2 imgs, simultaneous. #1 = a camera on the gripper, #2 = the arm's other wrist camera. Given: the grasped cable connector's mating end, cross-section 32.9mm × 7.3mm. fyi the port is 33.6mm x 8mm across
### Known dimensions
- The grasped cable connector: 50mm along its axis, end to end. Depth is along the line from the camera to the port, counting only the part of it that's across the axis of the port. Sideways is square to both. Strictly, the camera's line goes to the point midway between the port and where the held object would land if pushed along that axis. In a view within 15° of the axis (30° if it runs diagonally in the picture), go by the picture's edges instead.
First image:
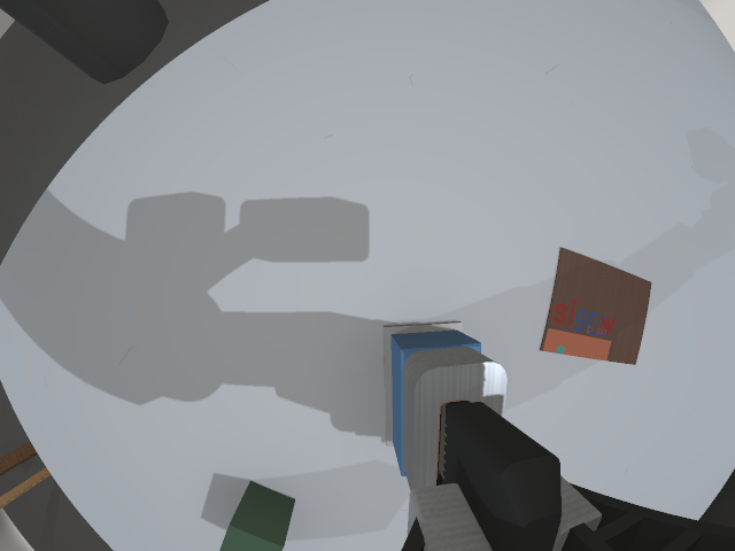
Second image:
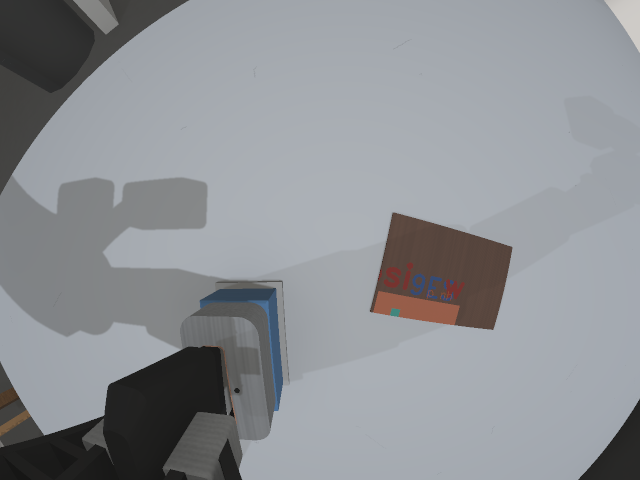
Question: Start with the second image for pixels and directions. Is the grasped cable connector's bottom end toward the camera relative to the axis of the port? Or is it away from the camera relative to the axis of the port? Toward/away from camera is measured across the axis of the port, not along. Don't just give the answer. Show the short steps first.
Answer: The second image: tip at (214, 391), port at (218, 389)
The first image: tip at (456, 453), port at (451, 450)
Let g be the gap along the axis, d the offset away from the second image's camera, and s the offset to the right in the second image
s ≈ -0.8 mm
In the second image it looks 1.6 mm out along the axis: 0.59 g + 0.81 d + 0.01 s = 1.6
In the first image it looks 0.8 mm across the axis (right is positive): -0.87 d + 0.5 s = 0.8
Solving: g = 4.6 mm, d = -1.4 mm
Final answer: Toward
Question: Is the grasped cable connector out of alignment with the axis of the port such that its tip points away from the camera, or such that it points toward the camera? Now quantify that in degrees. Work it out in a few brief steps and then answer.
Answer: If it were straight, the grasped cable connector would be seen about 37° from end-on
It's seen about 33° from end-on
Its tail end leans 37 - 33 = 4° toward the camera, so its tip points away from the camera
Final answer: 4° away
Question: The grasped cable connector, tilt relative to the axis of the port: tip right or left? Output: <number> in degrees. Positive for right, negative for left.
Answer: 7
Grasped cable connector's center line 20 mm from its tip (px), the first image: (477, 486)
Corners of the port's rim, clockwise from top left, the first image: (440, 403), (467, 399), (459, 489), (435, 493)
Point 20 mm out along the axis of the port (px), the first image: (472, 488)
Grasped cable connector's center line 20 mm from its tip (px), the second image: (189, 417)
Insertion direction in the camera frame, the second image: [-0.04, 0.00, 1.00]
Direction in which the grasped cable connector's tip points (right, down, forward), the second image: [0.01, 0.13, 0.99]
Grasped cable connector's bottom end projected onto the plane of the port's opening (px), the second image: (218, 385)
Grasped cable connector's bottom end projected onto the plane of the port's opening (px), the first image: (451, 446)
